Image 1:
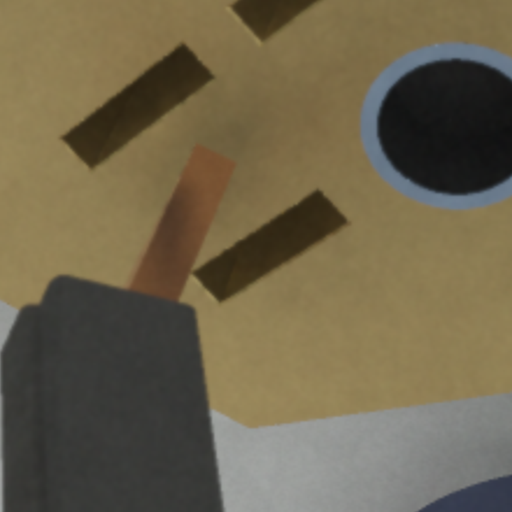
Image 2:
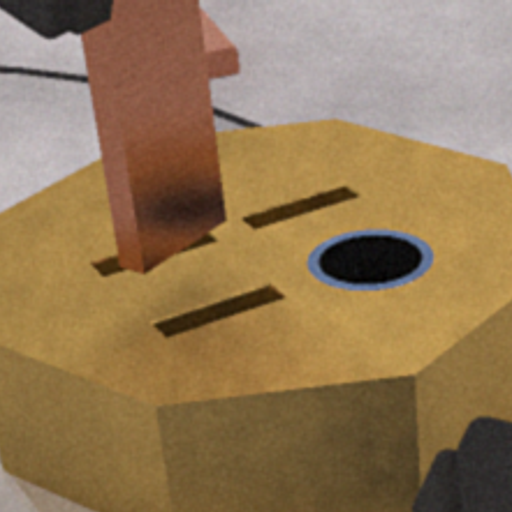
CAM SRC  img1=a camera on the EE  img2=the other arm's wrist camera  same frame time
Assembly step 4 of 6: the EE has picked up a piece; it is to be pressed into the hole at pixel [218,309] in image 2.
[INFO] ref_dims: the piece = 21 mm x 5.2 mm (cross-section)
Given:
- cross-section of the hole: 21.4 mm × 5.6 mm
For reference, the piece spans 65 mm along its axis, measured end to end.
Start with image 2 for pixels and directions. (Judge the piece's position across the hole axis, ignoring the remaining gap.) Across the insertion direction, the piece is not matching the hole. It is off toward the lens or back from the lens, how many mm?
Back from the lens, 10.6 mm.
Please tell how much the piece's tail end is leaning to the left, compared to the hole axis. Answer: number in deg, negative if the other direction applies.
+1
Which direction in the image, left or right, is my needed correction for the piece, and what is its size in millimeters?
Right, 5.8 mm
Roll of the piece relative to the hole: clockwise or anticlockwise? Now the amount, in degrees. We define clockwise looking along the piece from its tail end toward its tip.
Anticlockwise, 24 degrees
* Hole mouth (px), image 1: (267, 249)
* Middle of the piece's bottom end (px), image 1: (182, 217)
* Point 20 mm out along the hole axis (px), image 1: (234, 342)
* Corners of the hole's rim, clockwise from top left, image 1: (190, 274), (318, 190), (348, 223), (219, 304)
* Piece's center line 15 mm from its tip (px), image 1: (151, 287)
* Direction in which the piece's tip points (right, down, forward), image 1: [0.31, -0.59, 0.74]
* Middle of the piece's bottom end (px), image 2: (174, 244)
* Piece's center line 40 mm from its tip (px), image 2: (139, 9)
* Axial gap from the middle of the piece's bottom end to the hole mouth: 7.2 mm
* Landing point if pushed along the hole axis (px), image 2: (179, 282)
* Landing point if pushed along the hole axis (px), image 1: (196, 187)
